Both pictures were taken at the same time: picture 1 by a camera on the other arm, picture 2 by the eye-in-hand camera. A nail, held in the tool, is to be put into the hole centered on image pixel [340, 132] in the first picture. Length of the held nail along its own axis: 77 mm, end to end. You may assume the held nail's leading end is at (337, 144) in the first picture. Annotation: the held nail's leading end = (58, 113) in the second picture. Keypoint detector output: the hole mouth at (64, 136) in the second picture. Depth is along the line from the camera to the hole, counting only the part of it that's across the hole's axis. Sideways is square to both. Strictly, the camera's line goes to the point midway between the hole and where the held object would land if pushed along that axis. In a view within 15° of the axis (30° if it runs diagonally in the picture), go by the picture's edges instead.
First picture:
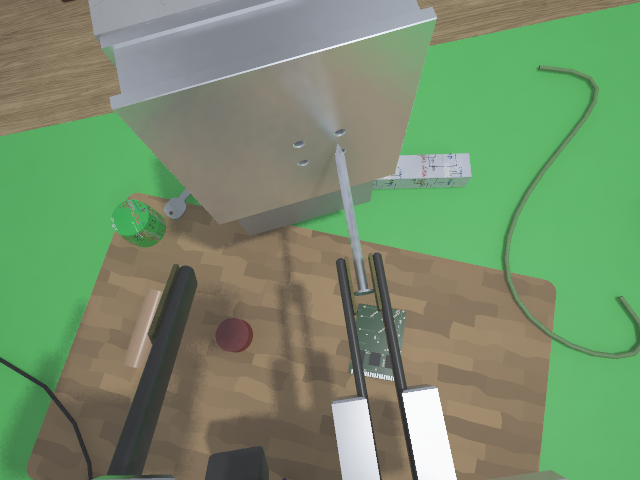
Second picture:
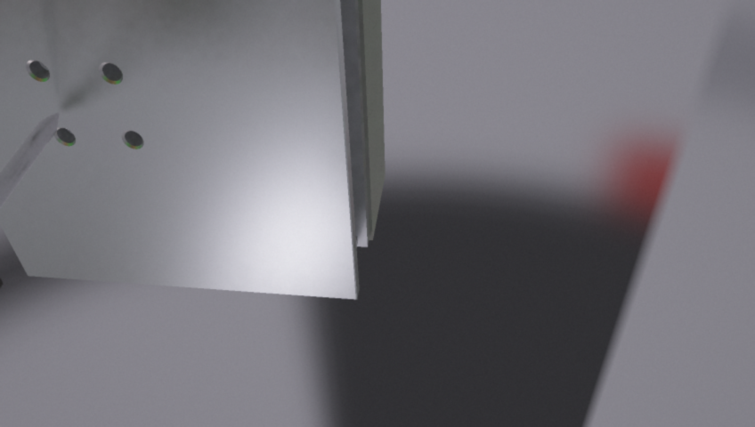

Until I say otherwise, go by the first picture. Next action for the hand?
Swing the nail's tail end 7 degrees to the right, pivoting on its tip. Shift the nail 3.0 mm to the right and 8.1 mm nearer to the camera. Then guide it straight in.
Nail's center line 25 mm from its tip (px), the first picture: (345, 189)
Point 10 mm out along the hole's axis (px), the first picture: (346, 150)
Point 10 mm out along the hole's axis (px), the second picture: (46, 156)
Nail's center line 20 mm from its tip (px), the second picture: (27, 153)
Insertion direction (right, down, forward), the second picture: [0.12, -0.63, 0.77]
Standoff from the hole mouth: 1.2 mm
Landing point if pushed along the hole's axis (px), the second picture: (60, 111)
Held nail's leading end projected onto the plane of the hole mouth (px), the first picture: (337, 142)
